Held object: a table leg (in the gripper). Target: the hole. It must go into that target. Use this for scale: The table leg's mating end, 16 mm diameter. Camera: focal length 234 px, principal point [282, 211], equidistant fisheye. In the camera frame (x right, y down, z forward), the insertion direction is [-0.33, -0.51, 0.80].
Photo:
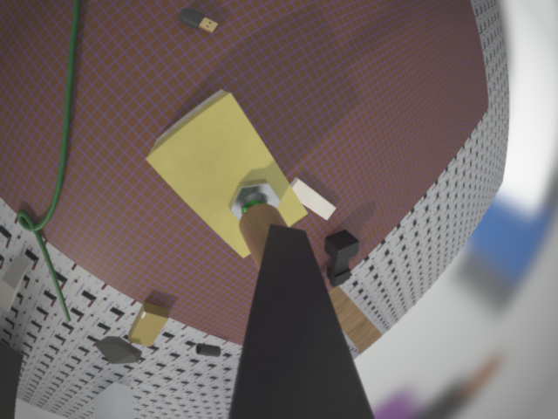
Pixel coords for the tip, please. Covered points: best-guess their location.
[253, 210]
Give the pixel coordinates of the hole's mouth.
[256, 206]
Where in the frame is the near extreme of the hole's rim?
[251, 195]
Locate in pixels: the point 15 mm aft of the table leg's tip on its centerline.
[260, 223]
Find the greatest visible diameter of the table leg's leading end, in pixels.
24
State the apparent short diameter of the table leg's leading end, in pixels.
20
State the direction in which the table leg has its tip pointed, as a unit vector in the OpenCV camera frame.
[-0.34, -0.46, 0.82]
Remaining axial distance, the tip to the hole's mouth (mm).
5.9 mm
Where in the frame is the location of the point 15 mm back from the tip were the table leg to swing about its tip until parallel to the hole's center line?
[260, 224]
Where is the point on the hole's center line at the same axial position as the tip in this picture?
[258, 210]
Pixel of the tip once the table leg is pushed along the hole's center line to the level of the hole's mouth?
[251, 206]
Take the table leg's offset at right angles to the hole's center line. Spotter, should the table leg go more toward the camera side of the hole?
No
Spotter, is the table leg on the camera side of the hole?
Yes
